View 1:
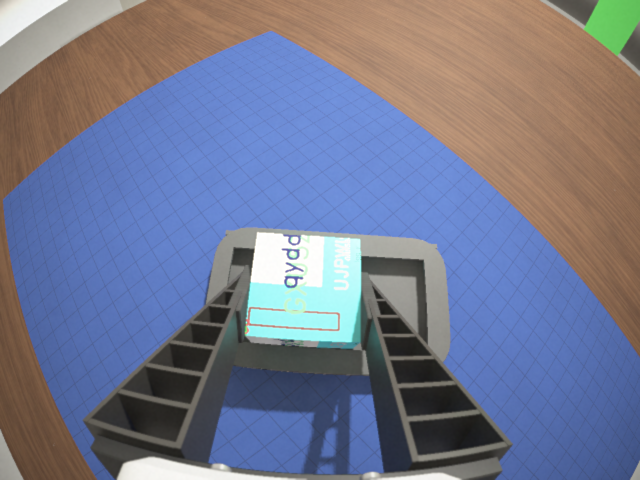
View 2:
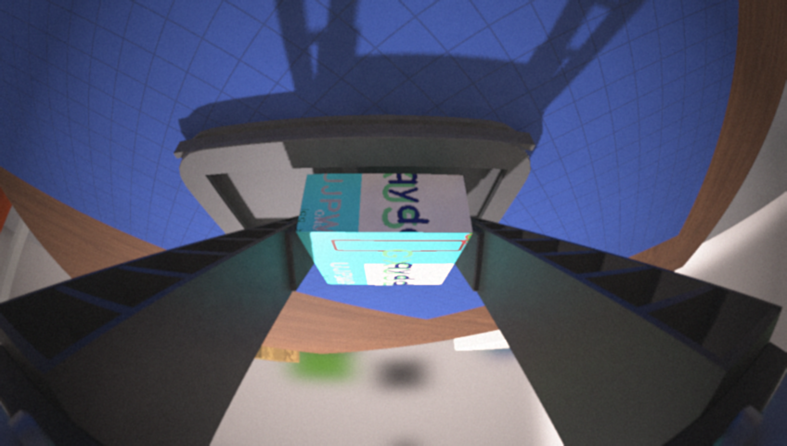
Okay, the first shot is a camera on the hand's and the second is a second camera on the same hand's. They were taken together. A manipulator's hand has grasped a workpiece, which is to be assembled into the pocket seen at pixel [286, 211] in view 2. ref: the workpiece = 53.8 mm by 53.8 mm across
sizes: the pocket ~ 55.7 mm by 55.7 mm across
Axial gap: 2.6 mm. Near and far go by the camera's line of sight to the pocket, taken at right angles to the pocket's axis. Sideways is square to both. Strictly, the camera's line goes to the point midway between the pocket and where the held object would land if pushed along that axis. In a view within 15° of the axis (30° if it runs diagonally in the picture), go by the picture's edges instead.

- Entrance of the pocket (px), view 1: [380, 302]
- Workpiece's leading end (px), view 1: [304, 298]
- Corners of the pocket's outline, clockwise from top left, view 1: [333, 254], [424, 259], [428, 350], [329, 348]
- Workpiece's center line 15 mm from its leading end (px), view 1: [305, 289]
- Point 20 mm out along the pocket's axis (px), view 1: [389, 292]
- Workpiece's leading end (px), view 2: [384, 214]
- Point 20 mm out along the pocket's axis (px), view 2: [279, 253]
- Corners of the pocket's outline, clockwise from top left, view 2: [204, 174], [342, 167], [354, 240], [253, 240]
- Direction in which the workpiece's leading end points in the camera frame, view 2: [-0.01, -0.88, 0.48]
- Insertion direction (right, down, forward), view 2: [-0.04, -0.86, 0.50]
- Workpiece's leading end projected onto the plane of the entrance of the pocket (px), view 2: [384, 209]
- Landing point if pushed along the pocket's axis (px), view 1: [304, 299]
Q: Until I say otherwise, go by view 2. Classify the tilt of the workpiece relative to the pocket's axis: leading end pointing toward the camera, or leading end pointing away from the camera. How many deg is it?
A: Toward, 2 degrees
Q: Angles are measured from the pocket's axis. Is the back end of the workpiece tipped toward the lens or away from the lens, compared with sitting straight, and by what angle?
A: Away from the lens, 2°
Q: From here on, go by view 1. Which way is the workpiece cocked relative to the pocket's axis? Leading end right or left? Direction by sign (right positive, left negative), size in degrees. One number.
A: -1
